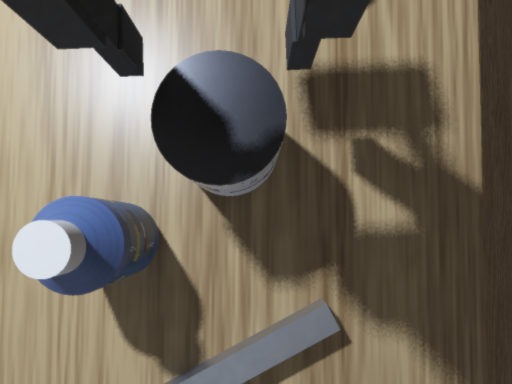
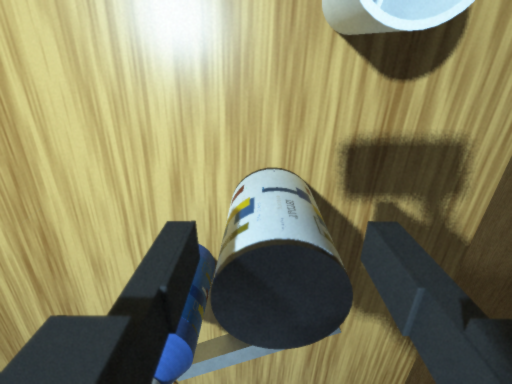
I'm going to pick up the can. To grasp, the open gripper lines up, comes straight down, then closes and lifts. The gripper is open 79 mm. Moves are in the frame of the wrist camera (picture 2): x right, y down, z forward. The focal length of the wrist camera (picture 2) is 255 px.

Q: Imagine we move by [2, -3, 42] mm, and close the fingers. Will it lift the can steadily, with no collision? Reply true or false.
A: true
